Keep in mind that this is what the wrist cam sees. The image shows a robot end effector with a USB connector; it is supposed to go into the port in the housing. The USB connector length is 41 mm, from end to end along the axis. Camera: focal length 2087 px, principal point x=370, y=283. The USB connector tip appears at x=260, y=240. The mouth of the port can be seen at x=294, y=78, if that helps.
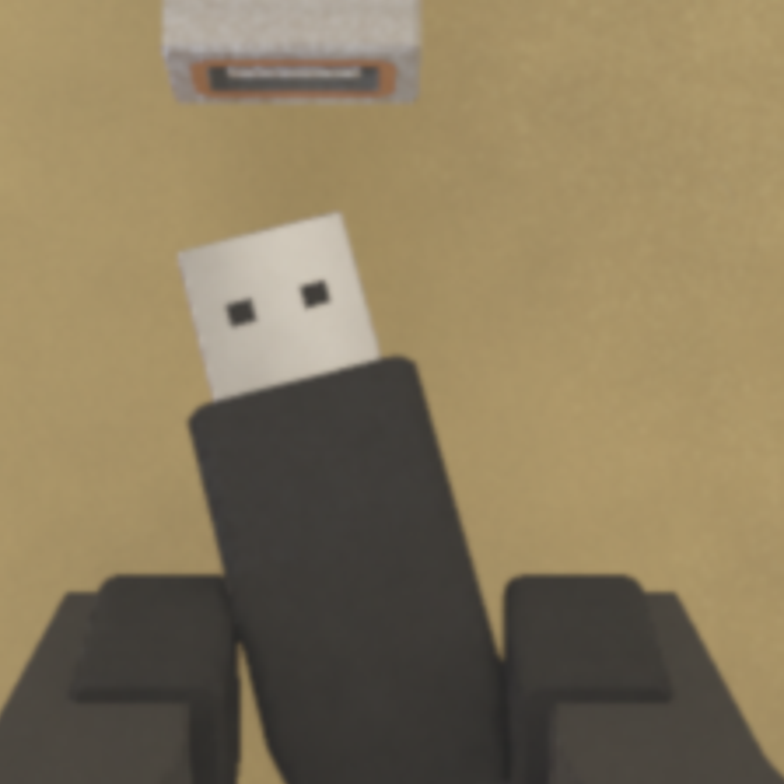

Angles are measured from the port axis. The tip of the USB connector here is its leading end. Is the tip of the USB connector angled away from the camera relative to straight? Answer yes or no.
yes

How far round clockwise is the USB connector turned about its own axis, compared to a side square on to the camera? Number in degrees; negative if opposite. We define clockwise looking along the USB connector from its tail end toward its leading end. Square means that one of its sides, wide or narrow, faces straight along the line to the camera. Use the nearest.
2

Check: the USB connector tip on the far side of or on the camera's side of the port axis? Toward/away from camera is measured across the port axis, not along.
Far side

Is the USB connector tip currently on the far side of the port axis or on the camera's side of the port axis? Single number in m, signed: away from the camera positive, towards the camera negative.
0.002
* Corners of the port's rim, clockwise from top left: x=205, y=65, x=380, y=65, x=380, y=91, x=210, y=91
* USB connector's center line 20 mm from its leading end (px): x=330, y=506
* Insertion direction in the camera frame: [0.00, -0.96, 0.28]
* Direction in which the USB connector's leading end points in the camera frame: [-0.26, -0.91, 0.33]
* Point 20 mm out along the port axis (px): x=291, y=347
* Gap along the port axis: 0.012 m
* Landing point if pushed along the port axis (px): x=262, y=88
